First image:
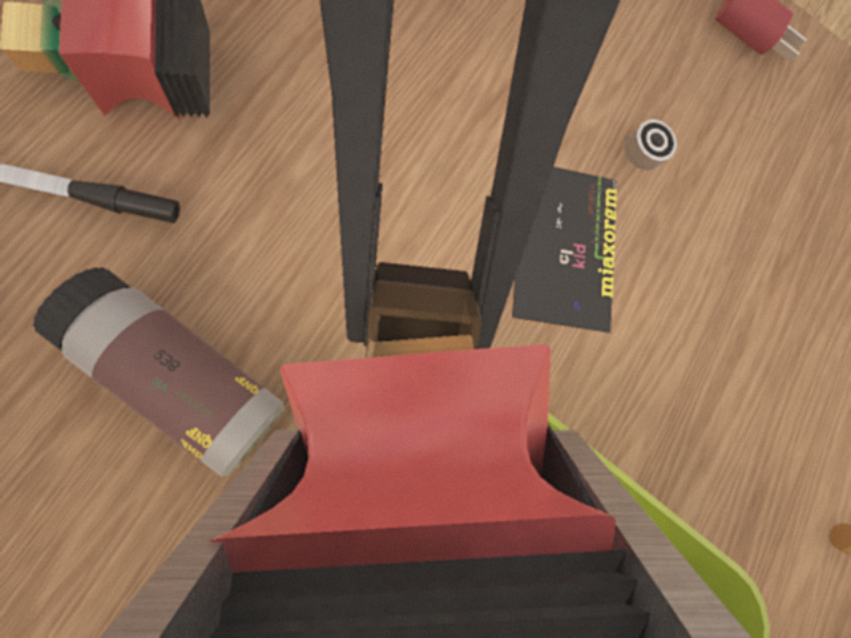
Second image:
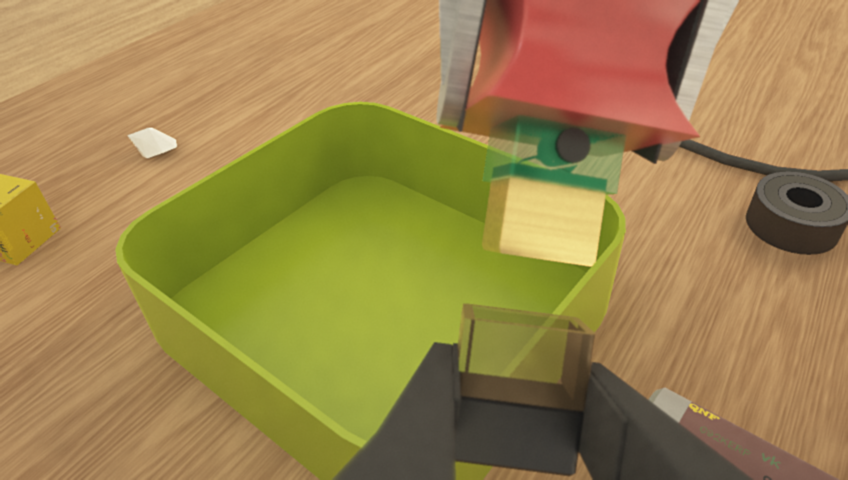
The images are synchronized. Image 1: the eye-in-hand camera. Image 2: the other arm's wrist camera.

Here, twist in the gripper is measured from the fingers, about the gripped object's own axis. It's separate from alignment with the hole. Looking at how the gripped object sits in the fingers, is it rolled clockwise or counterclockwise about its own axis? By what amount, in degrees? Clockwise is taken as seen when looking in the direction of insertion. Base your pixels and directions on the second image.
5.4° counterclockwise
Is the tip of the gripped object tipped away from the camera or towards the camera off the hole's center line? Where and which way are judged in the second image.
Towards
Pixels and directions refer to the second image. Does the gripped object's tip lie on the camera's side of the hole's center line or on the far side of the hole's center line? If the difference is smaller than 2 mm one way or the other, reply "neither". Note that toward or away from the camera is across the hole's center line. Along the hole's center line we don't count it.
Camera's side
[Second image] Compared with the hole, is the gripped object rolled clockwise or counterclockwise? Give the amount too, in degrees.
12.7° counterclockwise
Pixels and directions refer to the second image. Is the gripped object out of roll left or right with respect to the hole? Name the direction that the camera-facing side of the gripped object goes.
Right
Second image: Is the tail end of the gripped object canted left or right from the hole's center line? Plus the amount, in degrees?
0.9° right
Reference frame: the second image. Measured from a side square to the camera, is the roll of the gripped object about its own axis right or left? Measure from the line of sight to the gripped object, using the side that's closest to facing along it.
Right
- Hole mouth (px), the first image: (422, 347)
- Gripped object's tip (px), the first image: (425, 362)
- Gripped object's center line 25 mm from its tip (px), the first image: (425, 443)
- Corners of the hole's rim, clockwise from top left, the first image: (379, 316), (471, 325), (461, 375), (374, 367)
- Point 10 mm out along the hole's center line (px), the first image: (423, 369)
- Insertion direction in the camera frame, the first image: [-0.03, -0.46, 0.89]
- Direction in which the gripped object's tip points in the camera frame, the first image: [0.00, -0.51, 0.86]
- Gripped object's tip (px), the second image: (536, 257)
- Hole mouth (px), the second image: (524, 317)
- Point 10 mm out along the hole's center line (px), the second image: (530, 273)
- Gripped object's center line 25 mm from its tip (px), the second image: (553, 141)
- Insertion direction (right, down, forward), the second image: [-0.12, 0.99, 0.07]
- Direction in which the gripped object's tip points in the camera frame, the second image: [-0.14, 0.99, 0.01]
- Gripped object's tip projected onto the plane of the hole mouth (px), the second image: (527, 321)
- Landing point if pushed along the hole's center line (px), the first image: (424, 331)
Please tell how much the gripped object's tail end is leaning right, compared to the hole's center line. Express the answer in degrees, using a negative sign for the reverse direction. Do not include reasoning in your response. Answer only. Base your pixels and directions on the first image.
-1.9
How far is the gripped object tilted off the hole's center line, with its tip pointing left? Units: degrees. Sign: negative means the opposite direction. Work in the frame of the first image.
-1.9
